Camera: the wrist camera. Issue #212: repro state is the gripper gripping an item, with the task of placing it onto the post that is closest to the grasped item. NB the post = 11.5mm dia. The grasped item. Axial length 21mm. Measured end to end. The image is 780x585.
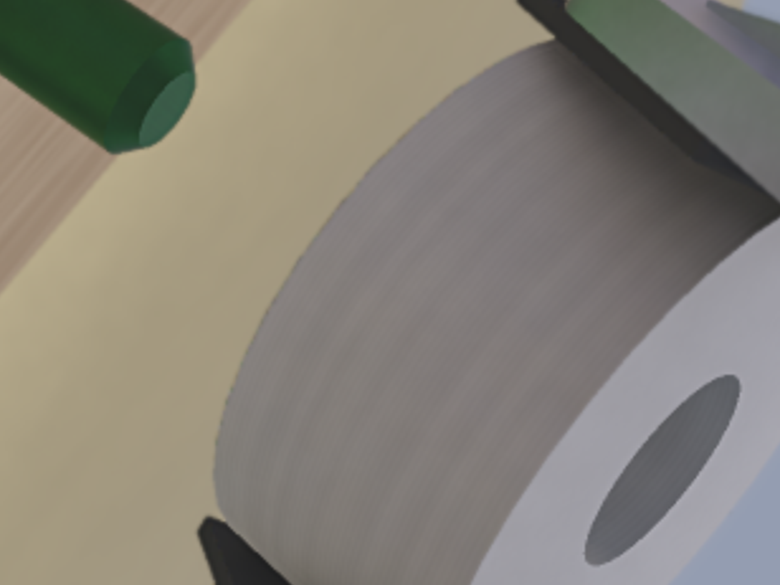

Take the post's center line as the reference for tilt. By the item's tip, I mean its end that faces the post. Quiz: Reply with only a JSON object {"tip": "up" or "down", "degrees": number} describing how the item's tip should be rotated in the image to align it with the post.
{"tip": "down", "degrees": 3}
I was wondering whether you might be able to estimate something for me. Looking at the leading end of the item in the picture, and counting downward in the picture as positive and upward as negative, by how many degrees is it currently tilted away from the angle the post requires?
-3°
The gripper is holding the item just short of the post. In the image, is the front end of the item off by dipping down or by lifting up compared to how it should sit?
up
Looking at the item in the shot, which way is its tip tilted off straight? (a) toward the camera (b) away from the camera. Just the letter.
b
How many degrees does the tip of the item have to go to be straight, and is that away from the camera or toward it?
9°, toward the camera
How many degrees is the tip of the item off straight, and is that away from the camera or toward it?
9°, away from the camera
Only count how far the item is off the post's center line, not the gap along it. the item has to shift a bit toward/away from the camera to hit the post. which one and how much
toward, 4.0 mm
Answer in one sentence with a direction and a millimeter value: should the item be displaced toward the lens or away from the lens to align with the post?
It should be displaced 4.0 mm toward the lens.
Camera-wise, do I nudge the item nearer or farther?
nearer
